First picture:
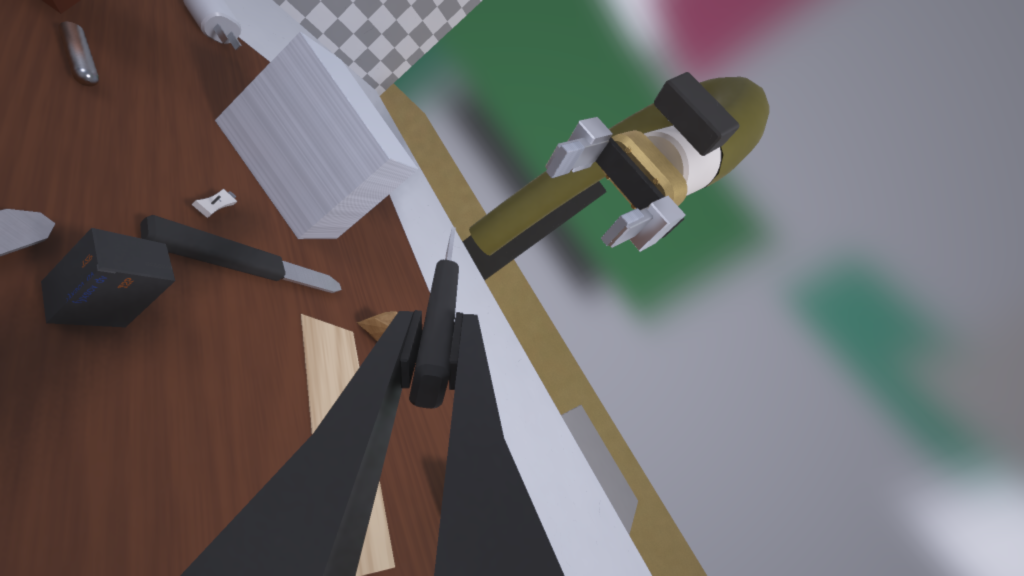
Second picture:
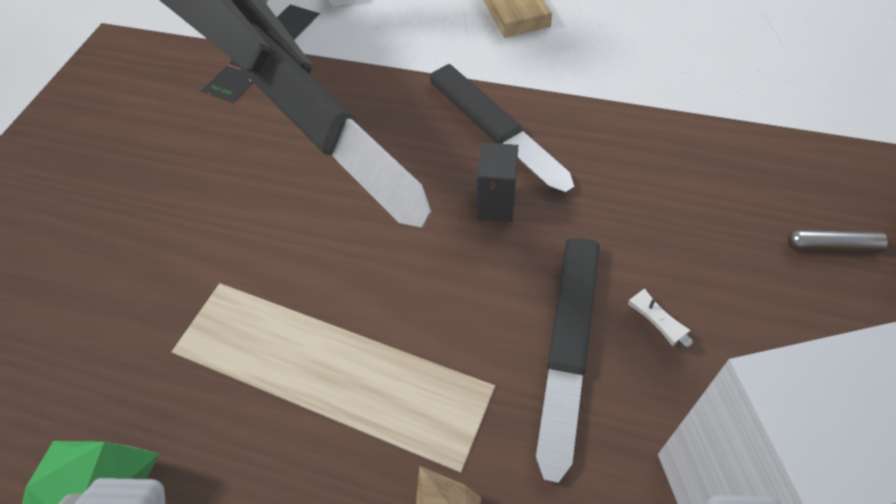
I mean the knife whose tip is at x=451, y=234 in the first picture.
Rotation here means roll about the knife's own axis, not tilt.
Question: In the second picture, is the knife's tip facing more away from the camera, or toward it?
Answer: toward
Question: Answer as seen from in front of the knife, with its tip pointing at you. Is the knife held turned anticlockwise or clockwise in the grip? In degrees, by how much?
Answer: anticlockwise, 11°
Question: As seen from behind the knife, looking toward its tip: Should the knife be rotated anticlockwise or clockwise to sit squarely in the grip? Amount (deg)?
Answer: anticlockwise, 11°
